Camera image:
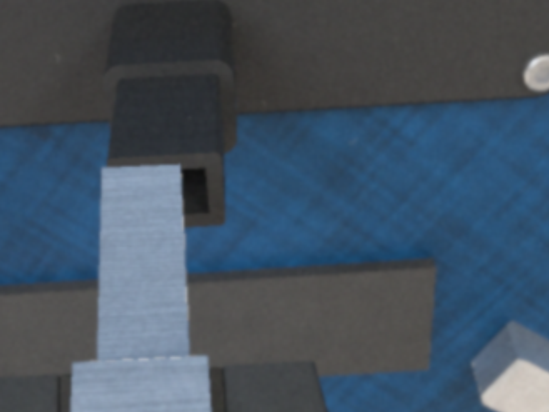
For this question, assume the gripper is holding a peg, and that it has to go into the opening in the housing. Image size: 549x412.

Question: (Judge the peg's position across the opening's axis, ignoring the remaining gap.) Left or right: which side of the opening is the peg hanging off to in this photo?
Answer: left
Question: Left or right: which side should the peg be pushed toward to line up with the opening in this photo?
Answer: right
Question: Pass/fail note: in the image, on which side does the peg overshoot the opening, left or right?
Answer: Left
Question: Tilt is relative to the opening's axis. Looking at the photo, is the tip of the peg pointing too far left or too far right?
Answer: It's pointing too far left.
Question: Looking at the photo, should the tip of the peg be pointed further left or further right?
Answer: It should be pointed further right.
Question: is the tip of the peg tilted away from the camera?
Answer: no
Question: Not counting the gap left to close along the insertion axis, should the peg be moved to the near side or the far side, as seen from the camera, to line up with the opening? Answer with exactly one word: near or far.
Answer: far
